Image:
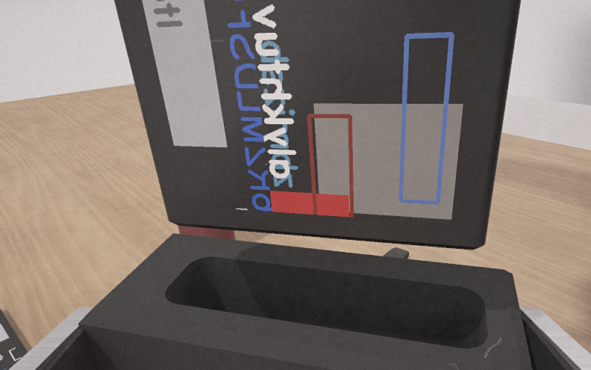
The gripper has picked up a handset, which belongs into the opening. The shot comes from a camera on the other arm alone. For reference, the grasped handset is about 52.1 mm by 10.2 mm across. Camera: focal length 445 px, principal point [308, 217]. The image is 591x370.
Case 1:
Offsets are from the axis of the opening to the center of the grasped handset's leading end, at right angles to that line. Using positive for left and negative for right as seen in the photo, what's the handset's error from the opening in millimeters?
-0.6 mm
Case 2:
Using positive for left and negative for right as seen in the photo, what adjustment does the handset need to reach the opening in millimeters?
+0.6 mm
